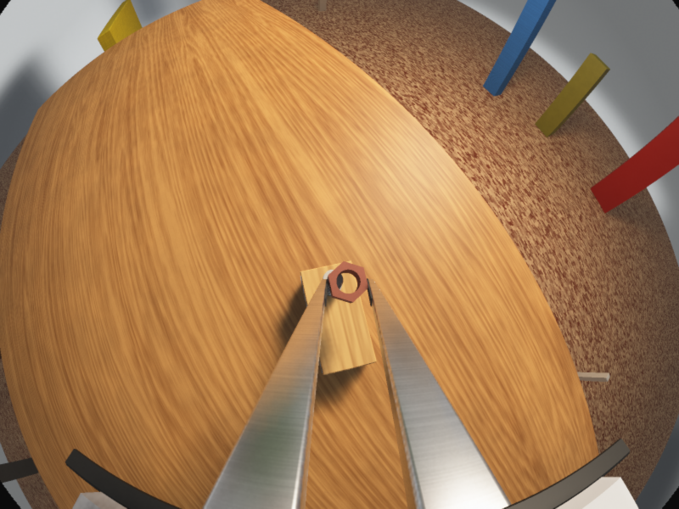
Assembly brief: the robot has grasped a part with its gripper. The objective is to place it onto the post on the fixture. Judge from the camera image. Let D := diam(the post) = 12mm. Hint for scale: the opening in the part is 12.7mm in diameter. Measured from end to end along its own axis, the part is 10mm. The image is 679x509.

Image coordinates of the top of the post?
[333, 279]
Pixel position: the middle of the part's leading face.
[346, 284]
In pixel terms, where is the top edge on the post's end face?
[333, 269]
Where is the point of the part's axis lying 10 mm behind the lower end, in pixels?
[348, 281]
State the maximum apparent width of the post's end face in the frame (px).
20
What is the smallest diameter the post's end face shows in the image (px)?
20
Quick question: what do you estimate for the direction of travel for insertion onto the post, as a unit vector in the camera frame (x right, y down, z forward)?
[-0.05, 0.31, 0.95]
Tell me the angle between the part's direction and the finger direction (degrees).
34
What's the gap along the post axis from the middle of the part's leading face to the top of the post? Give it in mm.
Can't tell exactly when looking along the axis: roughly 0 to 5 mm. A look from the side would help.
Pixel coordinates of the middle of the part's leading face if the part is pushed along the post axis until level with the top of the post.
[345, 284]
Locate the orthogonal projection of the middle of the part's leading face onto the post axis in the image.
[333, 278]
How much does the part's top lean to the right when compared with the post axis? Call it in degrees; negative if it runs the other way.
3
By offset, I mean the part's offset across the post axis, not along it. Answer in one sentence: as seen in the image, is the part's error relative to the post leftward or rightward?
Its error is rightward.
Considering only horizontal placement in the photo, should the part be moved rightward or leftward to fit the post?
It should be moved leftward.
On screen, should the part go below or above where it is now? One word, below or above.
above
